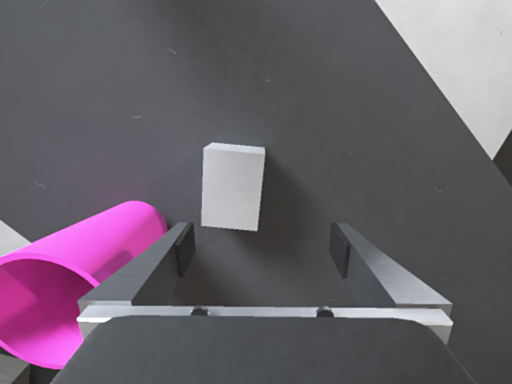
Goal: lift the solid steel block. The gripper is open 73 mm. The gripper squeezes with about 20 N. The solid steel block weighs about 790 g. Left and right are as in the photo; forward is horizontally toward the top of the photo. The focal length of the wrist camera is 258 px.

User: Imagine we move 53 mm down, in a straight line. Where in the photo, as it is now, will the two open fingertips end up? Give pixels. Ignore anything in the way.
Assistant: (212, 203) and (311, 203)

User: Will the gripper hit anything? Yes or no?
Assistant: No

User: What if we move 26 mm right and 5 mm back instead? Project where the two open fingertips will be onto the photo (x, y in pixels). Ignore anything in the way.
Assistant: (243, 244) and (378, 245)
